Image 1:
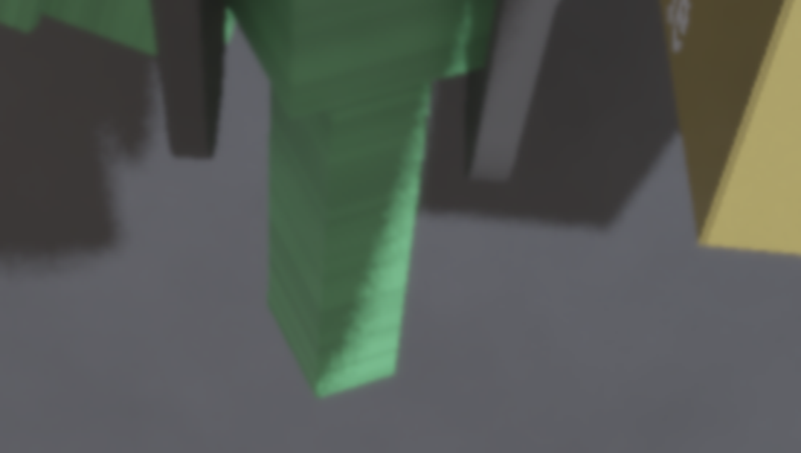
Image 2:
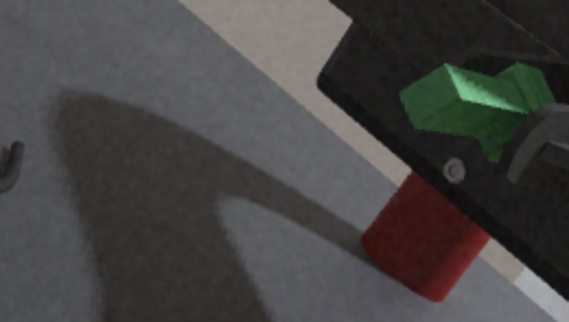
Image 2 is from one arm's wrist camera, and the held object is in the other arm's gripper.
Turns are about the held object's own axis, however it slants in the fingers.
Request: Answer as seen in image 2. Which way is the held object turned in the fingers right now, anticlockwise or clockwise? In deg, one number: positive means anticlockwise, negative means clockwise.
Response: -26

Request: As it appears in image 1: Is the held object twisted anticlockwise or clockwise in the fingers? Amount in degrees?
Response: Anticlockwise, 26°

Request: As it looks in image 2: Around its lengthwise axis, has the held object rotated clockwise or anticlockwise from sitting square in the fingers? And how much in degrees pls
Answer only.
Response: Clockwise, 26°
